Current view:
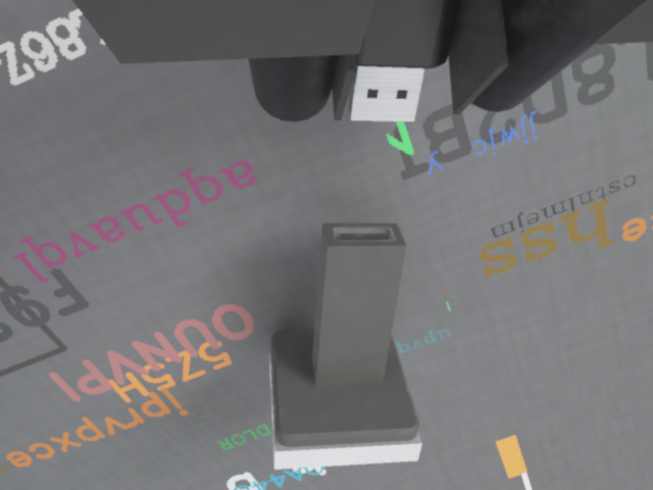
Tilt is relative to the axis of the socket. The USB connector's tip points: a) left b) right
a
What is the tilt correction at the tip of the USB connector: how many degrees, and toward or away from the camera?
10° toward the camera
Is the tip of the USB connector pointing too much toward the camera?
No
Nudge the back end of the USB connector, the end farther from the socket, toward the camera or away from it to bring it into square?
Away from it
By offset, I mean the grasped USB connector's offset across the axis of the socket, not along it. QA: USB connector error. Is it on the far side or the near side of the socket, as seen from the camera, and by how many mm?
Near side, 1 mm
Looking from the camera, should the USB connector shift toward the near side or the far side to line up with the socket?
Far side
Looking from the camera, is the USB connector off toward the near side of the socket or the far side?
Near side
